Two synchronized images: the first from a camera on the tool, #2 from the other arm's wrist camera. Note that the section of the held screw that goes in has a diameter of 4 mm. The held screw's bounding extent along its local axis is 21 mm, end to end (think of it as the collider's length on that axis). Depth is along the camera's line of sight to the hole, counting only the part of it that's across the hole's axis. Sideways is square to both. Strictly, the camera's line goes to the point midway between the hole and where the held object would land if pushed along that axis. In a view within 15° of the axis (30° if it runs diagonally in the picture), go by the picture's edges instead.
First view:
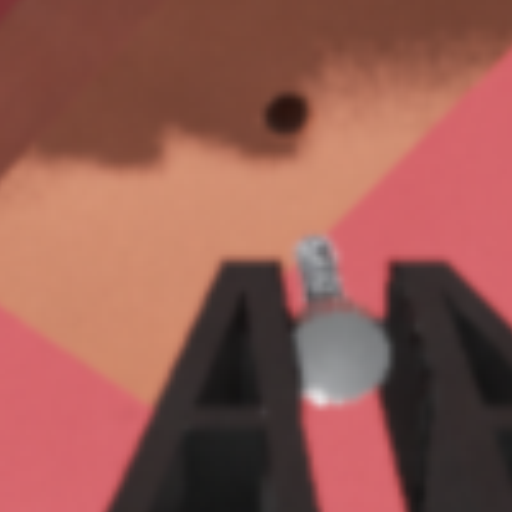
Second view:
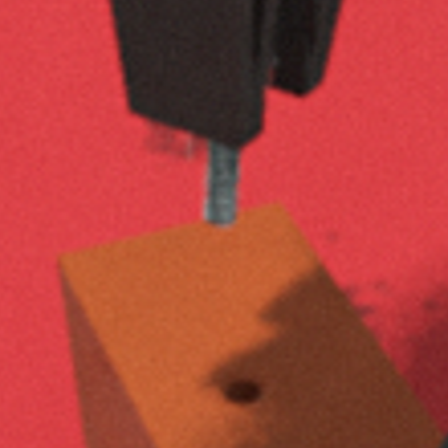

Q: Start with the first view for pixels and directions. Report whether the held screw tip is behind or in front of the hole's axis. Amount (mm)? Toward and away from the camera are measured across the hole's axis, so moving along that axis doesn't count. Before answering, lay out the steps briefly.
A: The first view: tip at (314, 251), hole at (287, 117)
The second view: tip at (220, 218), hole at (243, 389)
Let g be the gap along the axis, d the offset away from the first view's camera, and s the offset to the right in the first view
s ≈ -2.5 mm
In the first view it looks 12.9 mm out along the axis: 0.49 g + 0.87 d + 0.01 s = 12.9
In the second view it looks 19.9 mm out along the axis: 0.77 g + 0.1 d - 0.63 s = 19.9
Solving: g = 23.6 mm, d = 1.6 mm
Final answer: behind, 1.6 mm
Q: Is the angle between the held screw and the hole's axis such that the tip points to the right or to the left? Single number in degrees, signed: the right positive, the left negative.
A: 4
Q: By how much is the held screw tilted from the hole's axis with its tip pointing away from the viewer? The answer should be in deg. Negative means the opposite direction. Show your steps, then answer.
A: If it were straight, the held screw would be seen about 33° from end-on
It's seen about 27° from end-on
Its back end leans 33 - 27 = 6° toward the viewer, so its tip points away from the viewer
Final answer: 6
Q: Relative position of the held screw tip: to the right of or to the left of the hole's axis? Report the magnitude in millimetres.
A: left, 2.5 mm
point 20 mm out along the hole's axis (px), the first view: (325, 209)
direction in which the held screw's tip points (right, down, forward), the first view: [0.00, -0.49, 0.87]
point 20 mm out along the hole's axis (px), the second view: (233, 257)
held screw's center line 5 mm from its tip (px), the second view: (222, 181)
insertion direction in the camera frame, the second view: [-0.01, 0.72, 0.69]
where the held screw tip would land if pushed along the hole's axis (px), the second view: (232, 376)
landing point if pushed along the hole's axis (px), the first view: (271, 139)
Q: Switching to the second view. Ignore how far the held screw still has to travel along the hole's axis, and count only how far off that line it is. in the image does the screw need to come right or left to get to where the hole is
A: right
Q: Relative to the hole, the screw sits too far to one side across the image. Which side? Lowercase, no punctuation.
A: left
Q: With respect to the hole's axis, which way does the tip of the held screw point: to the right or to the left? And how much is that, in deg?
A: left, 7°
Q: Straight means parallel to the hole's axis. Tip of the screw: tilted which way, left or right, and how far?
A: 7° to the left
